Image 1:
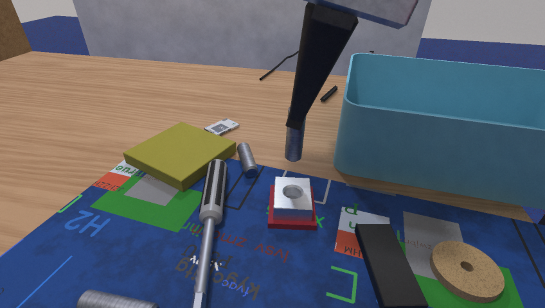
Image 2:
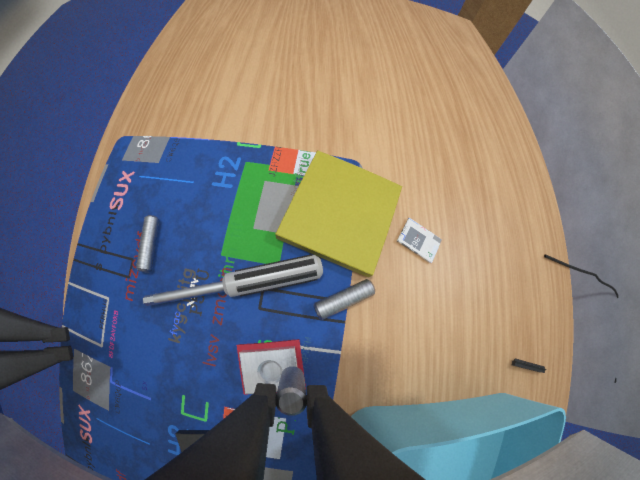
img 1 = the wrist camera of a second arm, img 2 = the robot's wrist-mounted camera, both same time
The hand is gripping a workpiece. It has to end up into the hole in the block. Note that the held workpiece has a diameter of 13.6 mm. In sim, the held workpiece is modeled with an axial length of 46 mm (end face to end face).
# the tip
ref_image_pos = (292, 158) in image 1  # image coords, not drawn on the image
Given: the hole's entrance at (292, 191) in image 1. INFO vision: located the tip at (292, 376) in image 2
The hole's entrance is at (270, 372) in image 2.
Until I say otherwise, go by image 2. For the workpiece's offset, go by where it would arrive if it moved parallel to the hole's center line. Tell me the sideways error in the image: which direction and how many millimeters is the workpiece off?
Right, 15.2 mm
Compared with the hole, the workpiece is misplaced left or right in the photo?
Right
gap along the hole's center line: 22.4 mm
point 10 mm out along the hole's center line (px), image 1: (293, 182)
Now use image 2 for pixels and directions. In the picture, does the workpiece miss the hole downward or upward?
It misses upward in the picture.
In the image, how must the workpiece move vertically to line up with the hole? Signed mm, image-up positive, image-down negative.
-3.0 mm
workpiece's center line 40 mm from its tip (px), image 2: (291, 398)
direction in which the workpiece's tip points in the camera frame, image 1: [-0.04, 0.83, 0.56]
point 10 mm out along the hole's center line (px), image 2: (268, 375)
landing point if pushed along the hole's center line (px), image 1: (291, 179)
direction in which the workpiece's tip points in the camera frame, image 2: [-0.08, 0.23, 0.97]
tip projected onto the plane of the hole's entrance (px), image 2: (292, 368)
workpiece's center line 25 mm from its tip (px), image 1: (295, 131)
